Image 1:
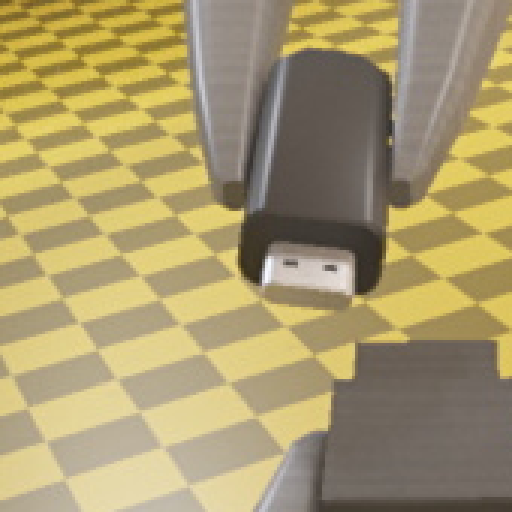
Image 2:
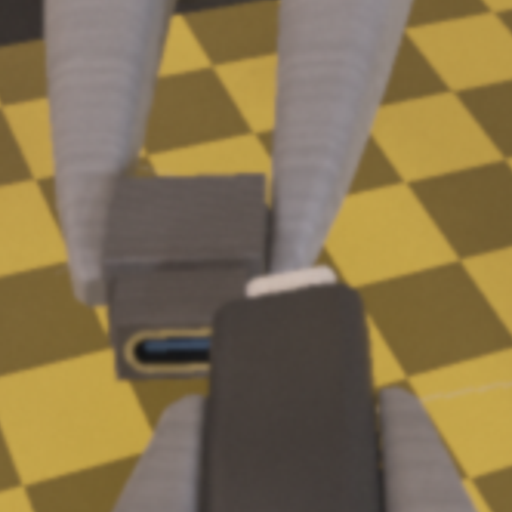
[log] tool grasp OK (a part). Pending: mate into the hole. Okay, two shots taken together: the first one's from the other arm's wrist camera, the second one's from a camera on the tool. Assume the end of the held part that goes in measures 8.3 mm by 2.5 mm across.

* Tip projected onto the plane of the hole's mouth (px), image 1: [306, 301]
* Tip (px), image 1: [306, 298]
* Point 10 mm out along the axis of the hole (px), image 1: [428, 309]

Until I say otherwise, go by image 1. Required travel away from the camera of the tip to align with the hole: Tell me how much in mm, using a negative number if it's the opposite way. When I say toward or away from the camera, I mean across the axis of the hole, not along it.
+6

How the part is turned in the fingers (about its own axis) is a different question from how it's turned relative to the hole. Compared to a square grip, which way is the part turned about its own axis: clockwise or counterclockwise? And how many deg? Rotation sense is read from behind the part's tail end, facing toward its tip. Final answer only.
9.3 degrees counterclockwise
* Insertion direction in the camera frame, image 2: [-0.02, -0.33, 0.95]
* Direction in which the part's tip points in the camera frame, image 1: [0.03, 0.32, -0.95]
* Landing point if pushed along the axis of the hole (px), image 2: [290, 279]
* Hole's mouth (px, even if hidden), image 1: [427, 371]
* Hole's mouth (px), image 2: [180, 350]

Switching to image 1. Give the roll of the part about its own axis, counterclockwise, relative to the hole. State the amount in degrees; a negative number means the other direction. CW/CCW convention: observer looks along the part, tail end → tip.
+9.3

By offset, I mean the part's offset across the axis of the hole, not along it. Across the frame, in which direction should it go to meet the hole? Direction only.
right
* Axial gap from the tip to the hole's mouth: 1 mm
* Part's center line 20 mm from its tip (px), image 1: [318, 186]
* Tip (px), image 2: [290, 282]
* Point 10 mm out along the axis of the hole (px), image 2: [173, 418]
